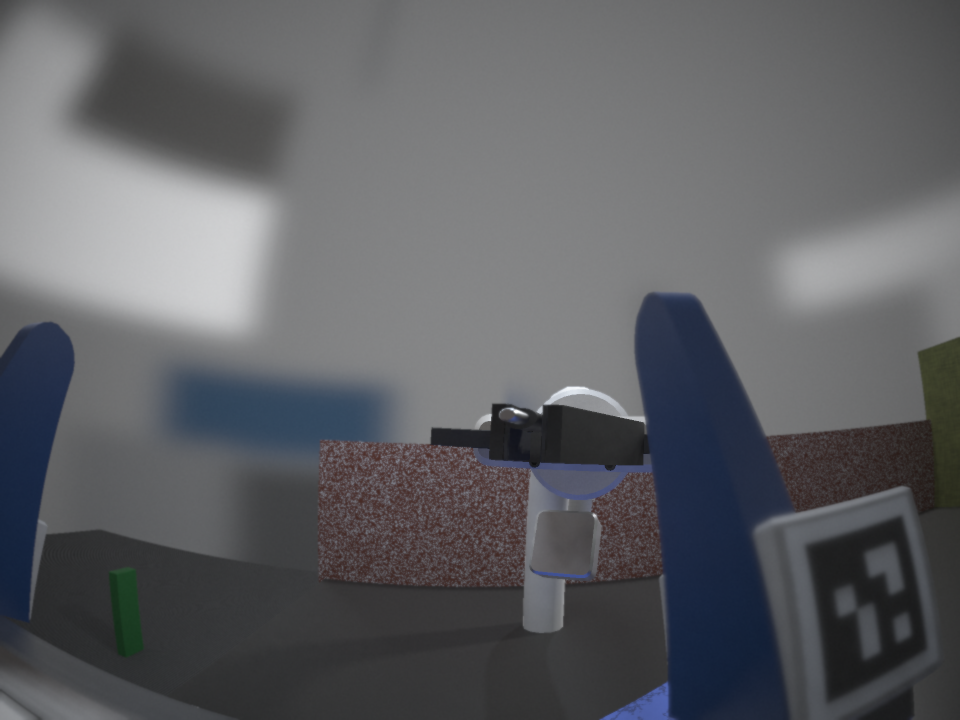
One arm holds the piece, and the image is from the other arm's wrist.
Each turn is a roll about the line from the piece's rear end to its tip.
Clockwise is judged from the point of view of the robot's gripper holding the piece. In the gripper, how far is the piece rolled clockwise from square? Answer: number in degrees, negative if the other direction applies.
+6.0
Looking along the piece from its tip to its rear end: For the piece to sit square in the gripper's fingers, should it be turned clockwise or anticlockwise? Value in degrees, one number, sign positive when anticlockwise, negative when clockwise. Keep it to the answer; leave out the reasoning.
-6.0
